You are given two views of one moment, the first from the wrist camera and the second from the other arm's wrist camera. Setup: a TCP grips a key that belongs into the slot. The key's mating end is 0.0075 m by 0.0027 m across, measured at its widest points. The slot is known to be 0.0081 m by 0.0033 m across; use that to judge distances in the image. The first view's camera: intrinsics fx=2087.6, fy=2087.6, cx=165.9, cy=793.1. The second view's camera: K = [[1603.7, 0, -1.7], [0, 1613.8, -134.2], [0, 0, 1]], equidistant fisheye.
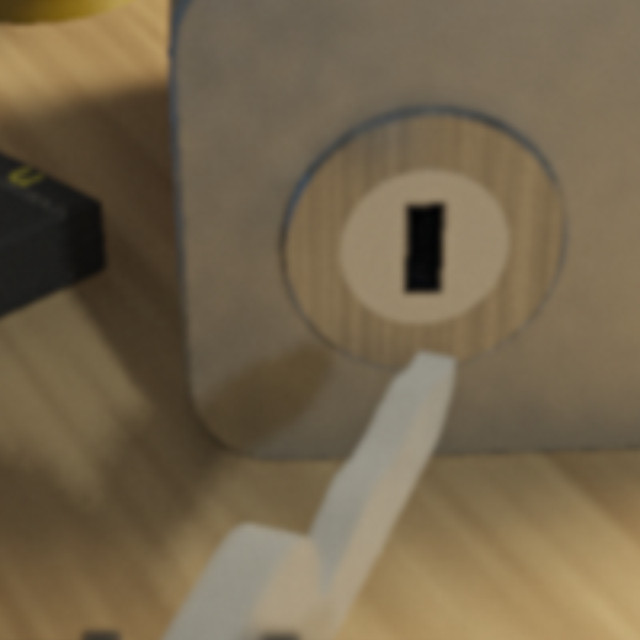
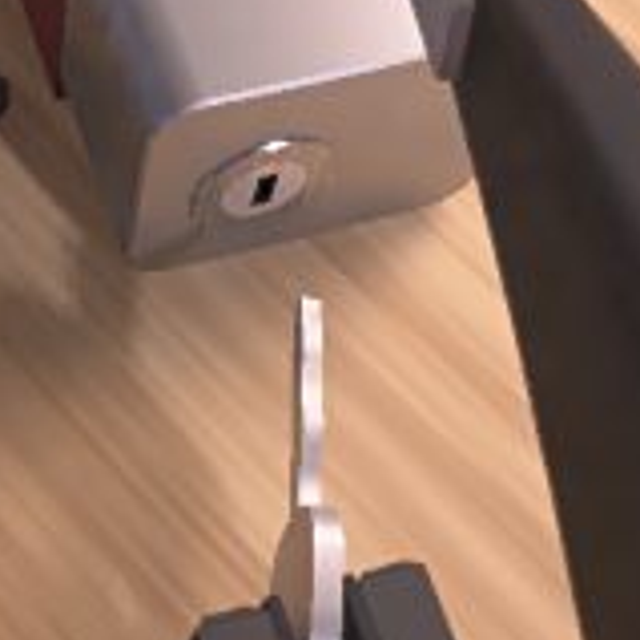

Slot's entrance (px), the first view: (424, 248)
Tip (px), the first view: (436, 368)
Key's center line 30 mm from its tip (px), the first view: (304, 611)
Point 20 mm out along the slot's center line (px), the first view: (446, 378)
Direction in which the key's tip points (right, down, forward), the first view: [0.37, -0.65, 0.66]
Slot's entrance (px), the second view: (264, 189)
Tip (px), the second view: (308, 302)
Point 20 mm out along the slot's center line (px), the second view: (312, 303)
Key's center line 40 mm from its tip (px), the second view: (304, 570)
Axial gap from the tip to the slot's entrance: 20.1 mm
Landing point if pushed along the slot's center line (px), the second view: (260, 187)
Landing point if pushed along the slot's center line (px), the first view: (415, 238)

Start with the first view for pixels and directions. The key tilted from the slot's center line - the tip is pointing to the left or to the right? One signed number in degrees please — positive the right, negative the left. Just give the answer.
21

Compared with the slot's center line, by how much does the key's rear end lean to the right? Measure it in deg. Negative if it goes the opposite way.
-21

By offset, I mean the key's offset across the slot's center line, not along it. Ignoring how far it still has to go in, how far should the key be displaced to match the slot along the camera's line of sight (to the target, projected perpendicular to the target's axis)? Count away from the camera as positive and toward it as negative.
+1.1 mm

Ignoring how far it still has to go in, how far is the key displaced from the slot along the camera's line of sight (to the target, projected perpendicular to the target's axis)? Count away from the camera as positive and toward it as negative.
-1.1 mm

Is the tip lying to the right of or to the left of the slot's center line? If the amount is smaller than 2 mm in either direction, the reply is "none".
none

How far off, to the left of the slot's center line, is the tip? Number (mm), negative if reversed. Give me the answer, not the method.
0.6
